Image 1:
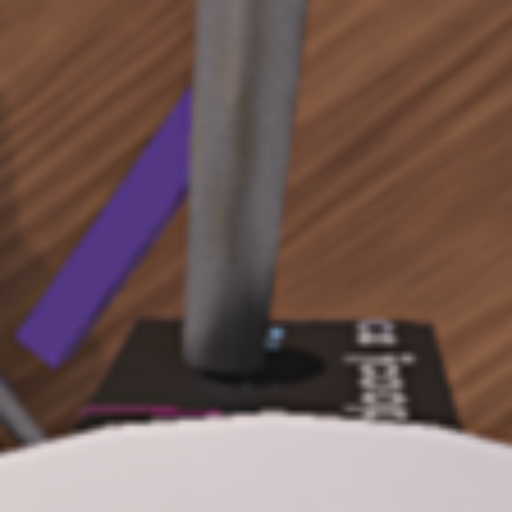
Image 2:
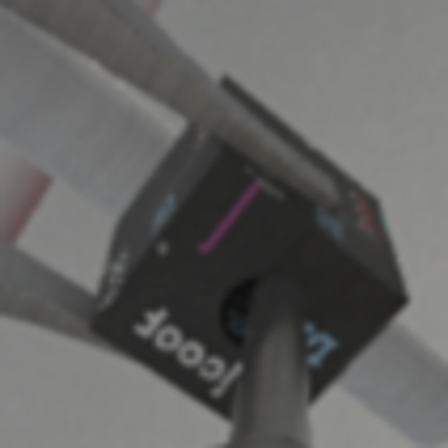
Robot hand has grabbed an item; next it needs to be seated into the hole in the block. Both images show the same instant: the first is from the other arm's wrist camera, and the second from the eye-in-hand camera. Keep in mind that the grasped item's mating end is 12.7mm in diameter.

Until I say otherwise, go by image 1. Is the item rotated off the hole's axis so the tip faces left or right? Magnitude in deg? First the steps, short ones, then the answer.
Tip at (224, 359)
30 mm back along its center line: (244, 106)
If it were straight, that would be at (217, 104)
The difference has a component of 26.3 px right
At about 8.9 px/mm, that's 26.3 / 8.9 = 3.0 mm
Its rear end leans asin(3.0 / 30) = 6° that way, so its tip points left
Answer: Left, 6 degrees

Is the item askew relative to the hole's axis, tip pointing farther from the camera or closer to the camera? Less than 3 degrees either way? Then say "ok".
ok

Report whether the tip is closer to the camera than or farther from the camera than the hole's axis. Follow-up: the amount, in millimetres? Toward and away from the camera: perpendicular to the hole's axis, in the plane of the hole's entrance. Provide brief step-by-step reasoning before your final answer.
Image 1: tip at (224, 359), hole at (261, 365)
Image 2: tip at (278, 300), hole at (261, 316)
Let g be the gap along the axis, d the offset away from image 1's camera, and s the offset to the right in image 1
s ≈ -4.7 mm
In image 1 it looks 0.8 mm out along the axis: 0.95 g + 0.32 d + 0.01 s = 0.8
In image 2 it looks 3.3 mm across the axis (right is positive): 0.81 d - 0.58 s = 3.3
Solving: g = 0.7 mm, d = 0.7 mm
Answer: Farther, 0.7 mm
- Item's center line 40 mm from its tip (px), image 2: (269, 431)
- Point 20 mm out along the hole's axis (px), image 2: (263, 368)
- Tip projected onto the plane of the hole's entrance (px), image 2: (278, 299)
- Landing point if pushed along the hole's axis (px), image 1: (224, 364)

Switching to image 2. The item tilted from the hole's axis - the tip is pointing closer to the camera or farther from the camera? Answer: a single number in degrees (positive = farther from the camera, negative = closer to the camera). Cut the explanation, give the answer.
-4
